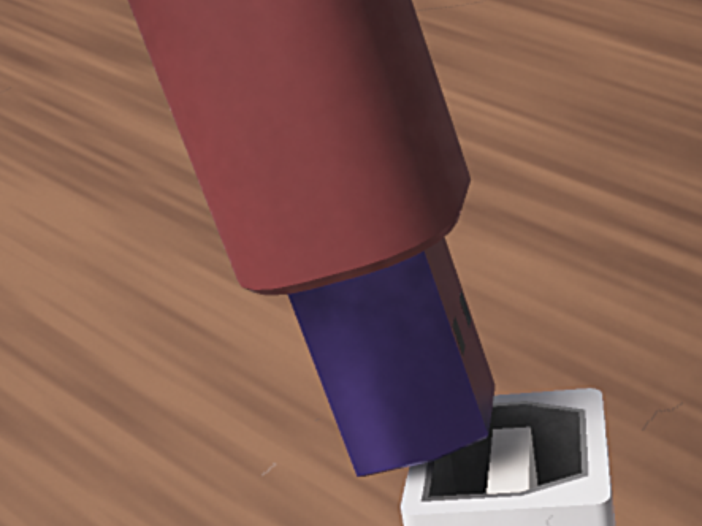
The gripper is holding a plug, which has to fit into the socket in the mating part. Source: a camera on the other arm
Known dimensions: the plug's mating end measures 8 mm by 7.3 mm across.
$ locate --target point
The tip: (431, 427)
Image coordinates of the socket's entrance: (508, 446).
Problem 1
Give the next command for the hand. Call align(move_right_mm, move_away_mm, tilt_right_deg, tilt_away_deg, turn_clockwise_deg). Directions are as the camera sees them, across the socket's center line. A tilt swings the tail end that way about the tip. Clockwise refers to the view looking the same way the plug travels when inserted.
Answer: align(4.1, -1.1, 10, -4, -1)
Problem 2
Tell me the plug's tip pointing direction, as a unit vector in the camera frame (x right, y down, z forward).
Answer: [0.31, 0.92, 0.22]
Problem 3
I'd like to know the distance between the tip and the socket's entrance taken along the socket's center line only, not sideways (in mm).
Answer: 1.2 mm
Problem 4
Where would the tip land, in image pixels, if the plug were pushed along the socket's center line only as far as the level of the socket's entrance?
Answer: (434, 446)
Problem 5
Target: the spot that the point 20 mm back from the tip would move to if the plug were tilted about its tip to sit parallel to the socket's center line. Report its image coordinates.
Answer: (378, 85)
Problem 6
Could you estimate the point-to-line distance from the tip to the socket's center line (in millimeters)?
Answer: 4.2 mm
